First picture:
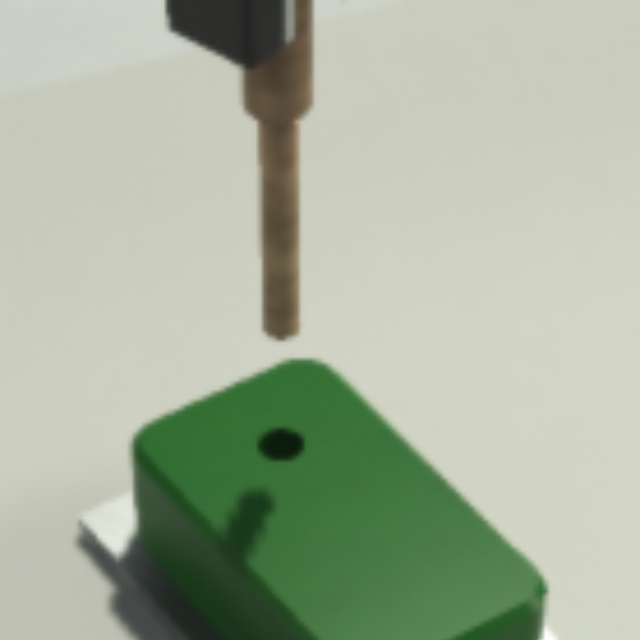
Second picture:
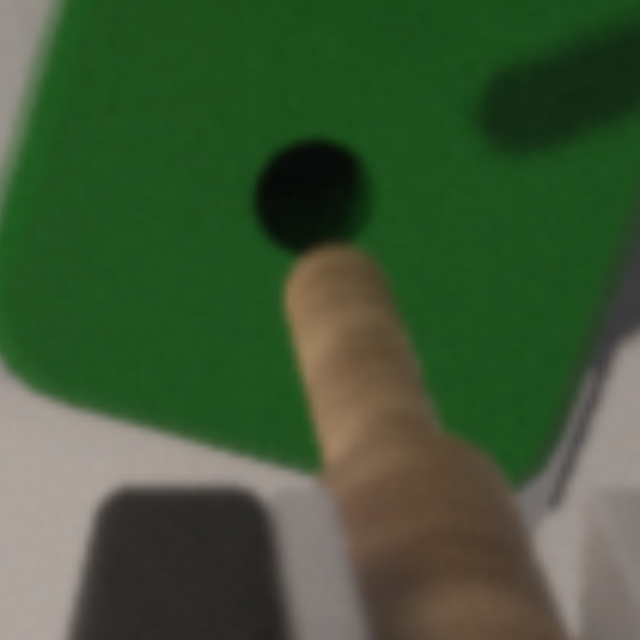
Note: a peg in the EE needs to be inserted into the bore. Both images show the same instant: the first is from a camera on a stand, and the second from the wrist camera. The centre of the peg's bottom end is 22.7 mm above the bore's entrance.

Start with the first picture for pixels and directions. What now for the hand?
It's lined up and straight, so push it straight in.
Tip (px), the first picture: (281, 327)
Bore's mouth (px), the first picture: (281, 444)
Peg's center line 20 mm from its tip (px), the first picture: (279, 215)
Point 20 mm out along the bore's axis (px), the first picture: (280, 342)
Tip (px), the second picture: (337, 295)
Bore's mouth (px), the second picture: (313, 198)
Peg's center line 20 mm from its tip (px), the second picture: (370, 405)
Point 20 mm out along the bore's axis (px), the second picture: (339, 282)
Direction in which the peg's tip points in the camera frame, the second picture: [-0.01, -0.37, 0.93]
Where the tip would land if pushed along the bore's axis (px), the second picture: (309, 198)
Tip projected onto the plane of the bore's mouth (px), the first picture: (282, 443)

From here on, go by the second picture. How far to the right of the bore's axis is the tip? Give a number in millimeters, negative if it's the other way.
-0.3
